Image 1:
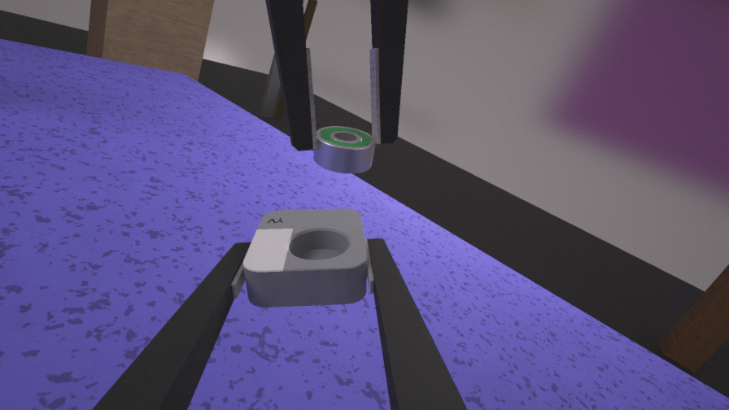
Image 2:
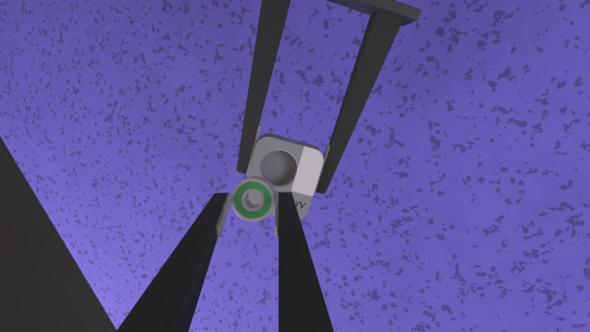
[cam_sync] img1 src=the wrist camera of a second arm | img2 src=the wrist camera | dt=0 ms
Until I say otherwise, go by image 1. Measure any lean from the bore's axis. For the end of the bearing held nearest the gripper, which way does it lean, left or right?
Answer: right
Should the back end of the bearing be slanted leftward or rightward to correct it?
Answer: It should be slanted leftward.
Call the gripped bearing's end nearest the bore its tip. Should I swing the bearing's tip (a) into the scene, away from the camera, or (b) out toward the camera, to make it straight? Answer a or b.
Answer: b
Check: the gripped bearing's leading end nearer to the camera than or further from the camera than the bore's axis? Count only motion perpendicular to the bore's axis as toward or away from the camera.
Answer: Further
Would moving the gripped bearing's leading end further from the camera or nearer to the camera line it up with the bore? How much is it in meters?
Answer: Nearer, 0.0113 m
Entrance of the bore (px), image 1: (319, 242)
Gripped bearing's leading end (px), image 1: (342, 160)
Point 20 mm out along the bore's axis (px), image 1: (316, 196)
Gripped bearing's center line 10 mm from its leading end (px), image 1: (345, 136)
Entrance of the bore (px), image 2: (279, 168)
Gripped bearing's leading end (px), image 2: (256, 196)
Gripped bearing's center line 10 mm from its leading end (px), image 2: (252, 200)
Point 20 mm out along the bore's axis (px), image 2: (279, 176)
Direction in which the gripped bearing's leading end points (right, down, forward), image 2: [0.05, -0.08, 1.00]
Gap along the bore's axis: 0.0306 m
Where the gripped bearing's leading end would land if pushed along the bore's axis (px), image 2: (259, 180)
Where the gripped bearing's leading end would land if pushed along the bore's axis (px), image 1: (344, 228)
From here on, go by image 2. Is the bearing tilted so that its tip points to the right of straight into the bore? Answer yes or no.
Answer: yes
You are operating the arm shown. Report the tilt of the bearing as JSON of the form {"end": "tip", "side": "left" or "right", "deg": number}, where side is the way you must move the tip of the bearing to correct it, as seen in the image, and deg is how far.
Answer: {"end": "tip", "side": "left", "deg": 6.9}
